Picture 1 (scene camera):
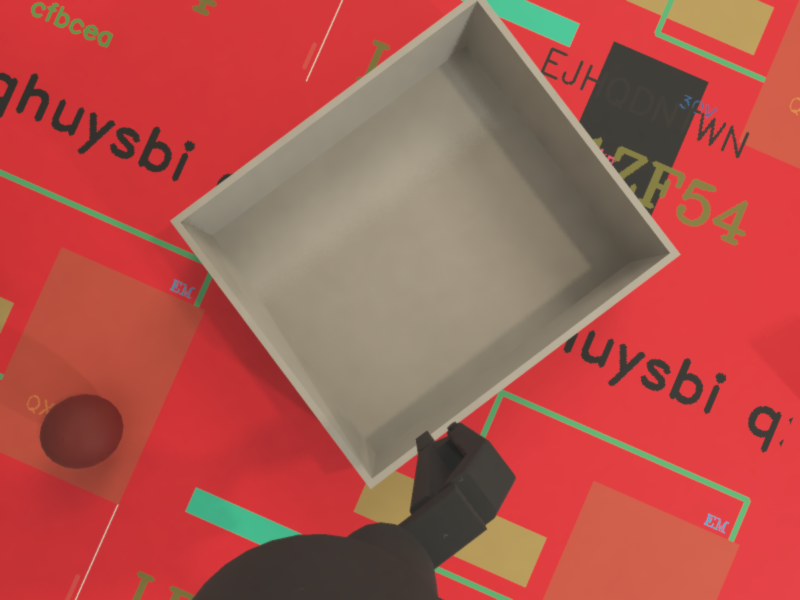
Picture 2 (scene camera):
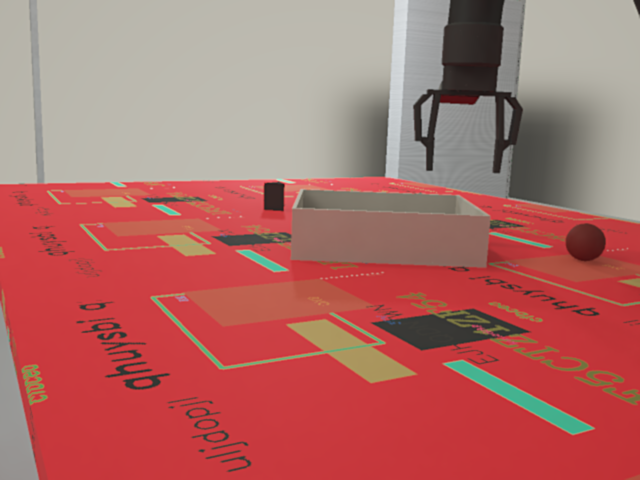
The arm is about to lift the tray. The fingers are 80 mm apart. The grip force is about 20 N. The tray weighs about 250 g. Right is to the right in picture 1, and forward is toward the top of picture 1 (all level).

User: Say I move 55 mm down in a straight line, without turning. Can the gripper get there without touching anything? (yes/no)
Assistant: no
